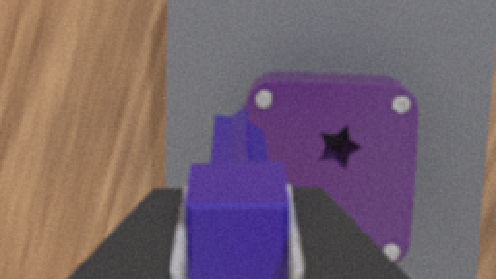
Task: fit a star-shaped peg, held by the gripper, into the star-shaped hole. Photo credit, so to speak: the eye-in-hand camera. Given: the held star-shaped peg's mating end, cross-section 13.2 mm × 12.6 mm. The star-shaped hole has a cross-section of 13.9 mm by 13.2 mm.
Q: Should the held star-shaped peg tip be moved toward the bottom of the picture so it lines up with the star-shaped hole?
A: Yes
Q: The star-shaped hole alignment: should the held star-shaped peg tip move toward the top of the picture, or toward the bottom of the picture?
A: Down
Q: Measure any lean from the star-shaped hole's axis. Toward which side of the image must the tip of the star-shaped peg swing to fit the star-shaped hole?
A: Right
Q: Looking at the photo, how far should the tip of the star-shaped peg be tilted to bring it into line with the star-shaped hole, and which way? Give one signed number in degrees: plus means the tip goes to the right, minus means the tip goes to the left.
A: 3°
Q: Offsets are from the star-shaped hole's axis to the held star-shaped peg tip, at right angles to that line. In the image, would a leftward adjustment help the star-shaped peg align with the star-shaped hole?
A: No
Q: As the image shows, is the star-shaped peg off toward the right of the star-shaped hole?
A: No
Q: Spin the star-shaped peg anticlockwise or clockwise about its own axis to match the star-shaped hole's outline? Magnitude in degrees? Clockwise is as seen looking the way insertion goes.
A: Clockwise, 2 deg
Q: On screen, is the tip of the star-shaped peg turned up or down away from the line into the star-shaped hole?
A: up
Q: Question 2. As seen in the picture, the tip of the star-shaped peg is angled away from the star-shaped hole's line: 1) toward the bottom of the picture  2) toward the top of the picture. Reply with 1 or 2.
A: 2
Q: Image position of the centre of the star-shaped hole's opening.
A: (339, 147)
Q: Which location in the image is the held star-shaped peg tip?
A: (236, 130)
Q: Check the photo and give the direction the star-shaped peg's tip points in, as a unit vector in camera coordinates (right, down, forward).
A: [-0.02, -0.30, 0.95]
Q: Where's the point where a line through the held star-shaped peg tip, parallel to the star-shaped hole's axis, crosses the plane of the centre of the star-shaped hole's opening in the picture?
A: (243, 107)
